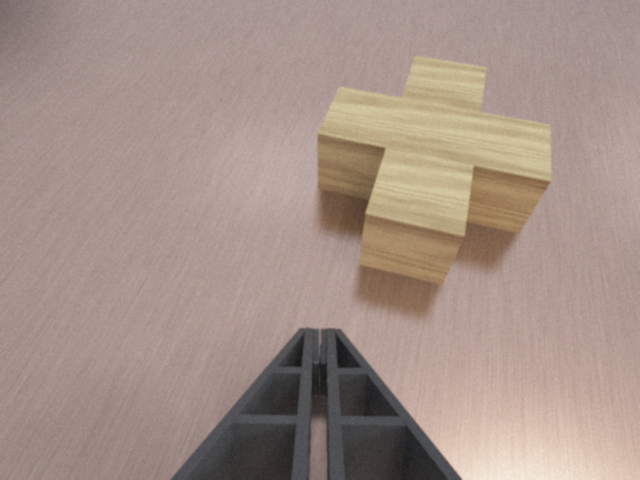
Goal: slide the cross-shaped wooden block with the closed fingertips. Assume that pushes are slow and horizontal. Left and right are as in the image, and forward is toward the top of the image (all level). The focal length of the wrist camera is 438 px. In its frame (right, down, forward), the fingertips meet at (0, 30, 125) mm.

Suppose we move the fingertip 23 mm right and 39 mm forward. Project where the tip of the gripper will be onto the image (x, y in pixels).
(387, 236)

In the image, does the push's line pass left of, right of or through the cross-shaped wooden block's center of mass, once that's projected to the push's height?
Through it

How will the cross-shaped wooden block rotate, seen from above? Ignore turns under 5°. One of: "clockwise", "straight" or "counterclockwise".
straight
